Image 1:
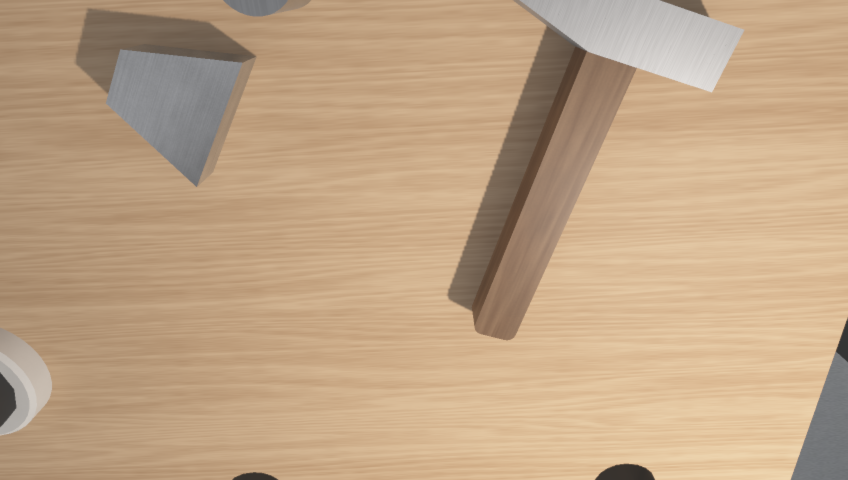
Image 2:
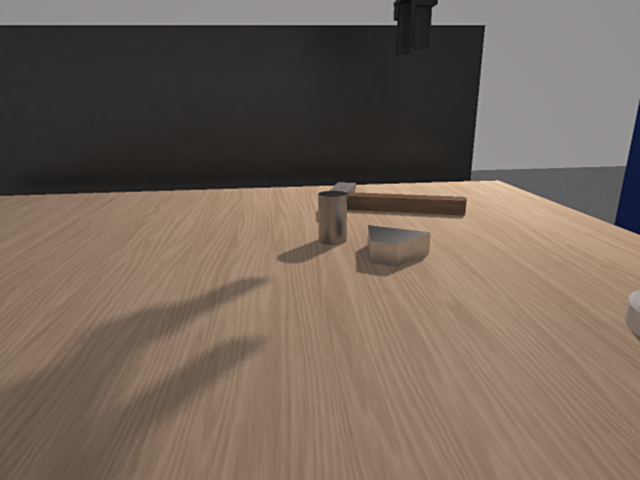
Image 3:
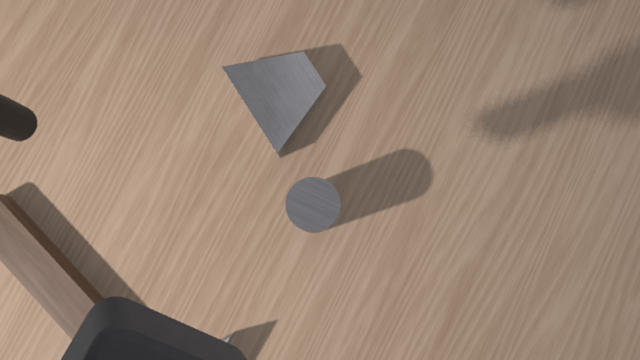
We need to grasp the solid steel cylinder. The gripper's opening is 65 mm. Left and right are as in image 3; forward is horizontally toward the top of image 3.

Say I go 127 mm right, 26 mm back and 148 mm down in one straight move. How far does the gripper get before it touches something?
All the way
